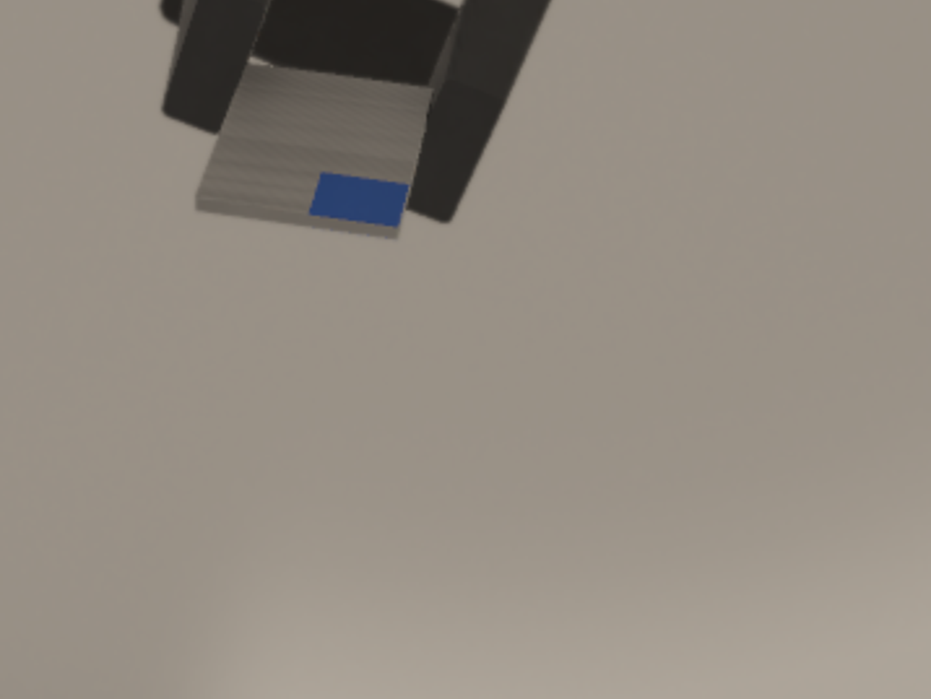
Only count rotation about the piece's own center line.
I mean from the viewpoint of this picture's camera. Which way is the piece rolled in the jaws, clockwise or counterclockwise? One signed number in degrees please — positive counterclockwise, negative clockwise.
16
